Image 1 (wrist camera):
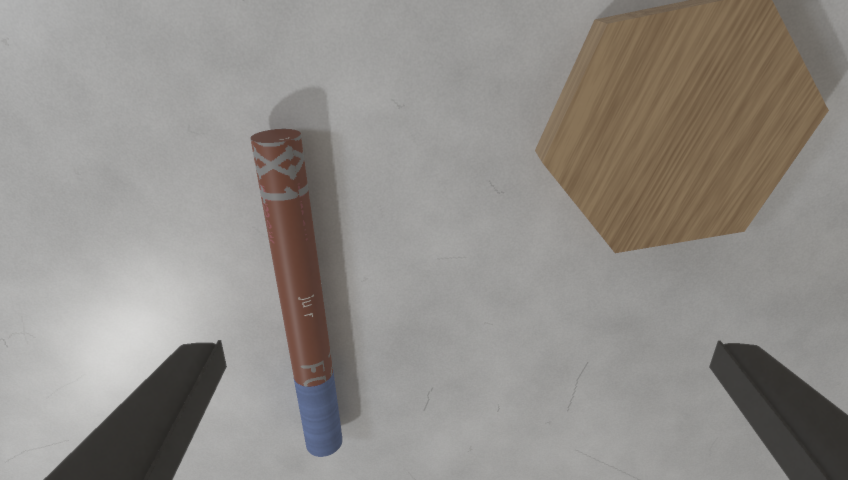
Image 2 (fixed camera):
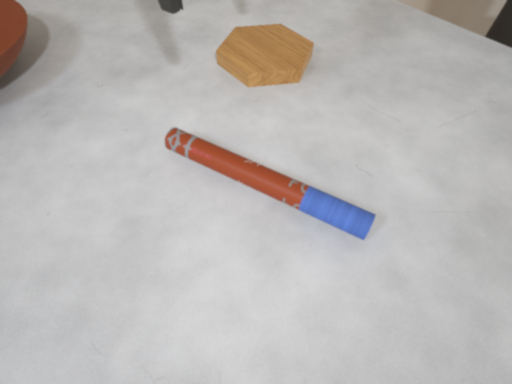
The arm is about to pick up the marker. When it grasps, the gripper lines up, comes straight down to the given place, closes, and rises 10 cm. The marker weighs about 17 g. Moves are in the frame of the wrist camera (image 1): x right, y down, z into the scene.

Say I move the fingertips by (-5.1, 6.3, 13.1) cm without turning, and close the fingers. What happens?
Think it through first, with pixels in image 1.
Open fingertips: (219, 432) and (438, 432)
Their height above the table: 0.7 cm
Way in: clear.
The fingers overlap it by 0.9 cm from their tips.
Width at the pads: 1.5 cm
Once gripped, the pads press on it head-on.
Weight: about 17 g
Center of mass: (304, 313), 6.5 cm horizontally from the middle of where it's gripped
The pads can hold that.
Answer: It's held firmly, and lifts cleanly.

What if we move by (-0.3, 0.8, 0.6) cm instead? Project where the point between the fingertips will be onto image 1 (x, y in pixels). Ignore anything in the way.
(450, 385)

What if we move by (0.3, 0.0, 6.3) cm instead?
(461, 310)
